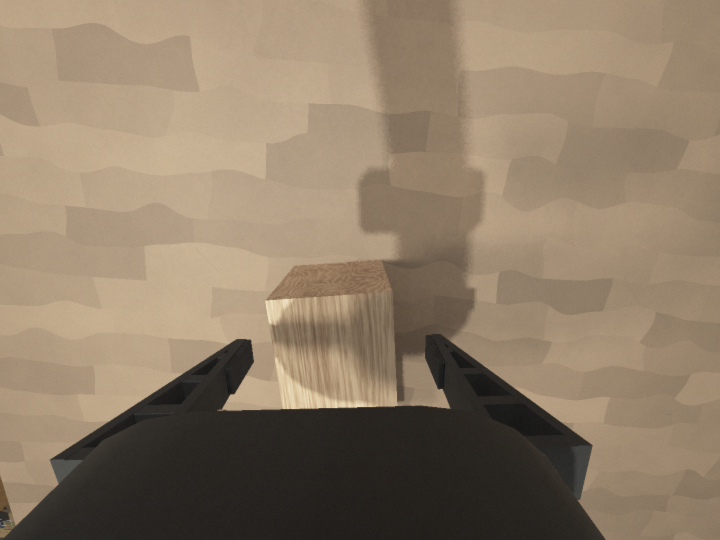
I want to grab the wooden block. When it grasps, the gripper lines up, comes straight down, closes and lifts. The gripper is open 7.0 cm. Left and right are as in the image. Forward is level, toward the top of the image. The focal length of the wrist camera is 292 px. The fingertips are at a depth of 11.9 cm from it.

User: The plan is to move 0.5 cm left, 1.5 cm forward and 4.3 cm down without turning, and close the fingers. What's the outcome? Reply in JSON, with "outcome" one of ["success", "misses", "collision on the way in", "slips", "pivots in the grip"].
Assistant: {"outcome": "success"}

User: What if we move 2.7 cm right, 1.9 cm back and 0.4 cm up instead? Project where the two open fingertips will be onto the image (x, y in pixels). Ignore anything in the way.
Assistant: [321, 395] and [490, 391]

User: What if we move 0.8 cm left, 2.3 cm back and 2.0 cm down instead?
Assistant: [254, 371] and [396, 368]

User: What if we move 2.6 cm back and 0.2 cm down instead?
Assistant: [260, 400] and [420, 396]

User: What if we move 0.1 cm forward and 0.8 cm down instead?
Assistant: [259, 339] and [421, 335]
